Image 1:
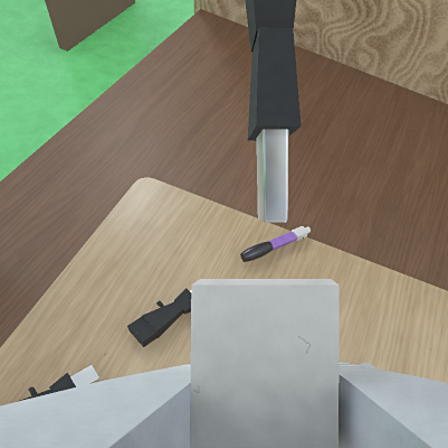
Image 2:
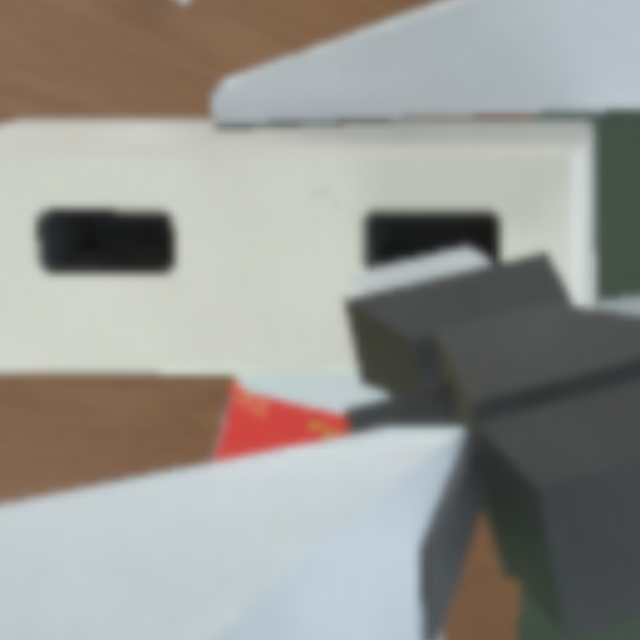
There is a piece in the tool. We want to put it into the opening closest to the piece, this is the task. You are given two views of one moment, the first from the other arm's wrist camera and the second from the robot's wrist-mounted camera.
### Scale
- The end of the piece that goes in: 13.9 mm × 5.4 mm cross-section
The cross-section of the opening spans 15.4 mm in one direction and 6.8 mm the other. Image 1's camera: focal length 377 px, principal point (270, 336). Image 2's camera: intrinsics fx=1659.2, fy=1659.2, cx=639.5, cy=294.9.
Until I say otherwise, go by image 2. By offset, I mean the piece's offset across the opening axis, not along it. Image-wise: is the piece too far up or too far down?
Too far down
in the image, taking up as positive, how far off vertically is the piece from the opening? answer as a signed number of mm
-1.8 mm
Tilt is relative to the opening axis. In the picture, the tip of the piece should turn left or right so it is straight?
right
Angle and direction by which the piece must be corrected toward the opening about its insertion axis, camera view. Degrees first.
10° clockwise
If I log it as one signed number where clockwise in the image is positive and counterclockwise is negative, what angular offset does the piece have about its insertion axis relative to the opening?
-10°
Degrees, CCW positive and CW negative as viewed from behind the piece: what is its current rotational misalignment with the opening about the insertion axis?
10°
